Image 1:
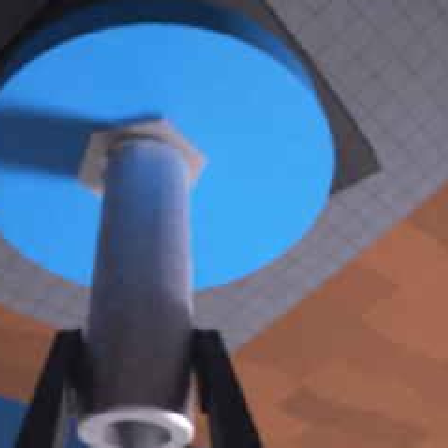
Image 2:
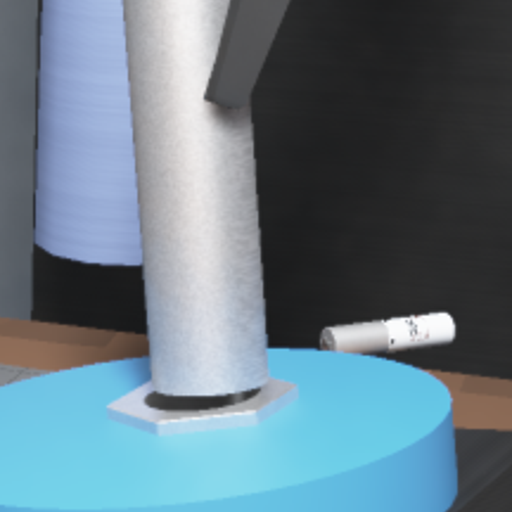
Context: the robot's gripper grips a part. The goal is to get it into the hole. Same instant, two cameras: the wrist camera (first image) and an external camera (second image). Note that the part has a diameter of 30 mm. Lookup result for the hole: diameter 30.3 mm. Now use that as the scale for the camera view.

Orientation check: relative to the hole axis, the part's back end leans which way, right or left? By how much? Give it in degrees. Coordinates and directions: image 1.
left, 2°
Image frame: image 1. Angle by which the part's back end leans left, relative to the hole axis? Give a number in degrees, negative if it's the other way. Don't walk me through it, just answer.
2
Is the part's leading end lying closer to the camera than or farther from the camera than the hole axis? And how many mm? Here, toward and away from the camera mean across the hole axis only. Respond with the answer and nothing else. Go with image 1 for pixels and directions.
closer, 2 mm
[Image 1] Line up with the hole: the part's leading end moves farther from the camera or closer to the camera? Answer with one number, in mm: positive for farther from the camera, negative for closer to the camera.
2
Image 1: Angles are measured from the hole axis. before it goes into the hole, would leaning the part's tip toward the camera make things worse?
no
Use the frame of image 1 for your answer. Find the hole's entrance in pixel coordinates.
[140, 171]
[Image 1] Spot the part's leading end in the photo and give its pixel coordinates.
[146, 172]
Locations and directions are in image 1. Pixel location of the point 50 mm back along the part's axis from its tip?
[141, 277]
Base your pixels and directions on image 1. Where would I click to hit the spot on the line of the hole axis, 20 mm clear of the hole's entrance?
[140, 209]
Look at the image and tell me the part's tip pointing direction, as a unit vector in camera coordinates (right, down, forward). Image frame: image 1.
[0.04, -0.79, 0.62]
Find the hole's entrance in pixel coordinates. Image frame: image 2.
[201, 394]
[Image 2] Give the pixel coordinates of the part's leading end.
[210, 383]
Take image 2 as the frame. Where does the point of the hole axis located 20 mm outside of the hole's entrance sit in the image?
[193, 320]
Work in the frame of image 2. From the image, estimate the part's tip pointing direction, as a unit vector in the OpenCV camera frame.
[0.11, 0.97, 0.20]
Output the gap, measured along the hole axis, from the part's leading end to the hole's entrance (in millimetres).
3 mm
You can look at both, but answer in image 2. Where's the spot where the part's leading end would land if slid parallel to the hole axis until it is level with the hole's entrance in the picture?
[211, 395]
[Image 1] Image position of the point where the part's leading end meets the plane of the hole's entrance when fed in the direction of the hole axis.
[146, 167]
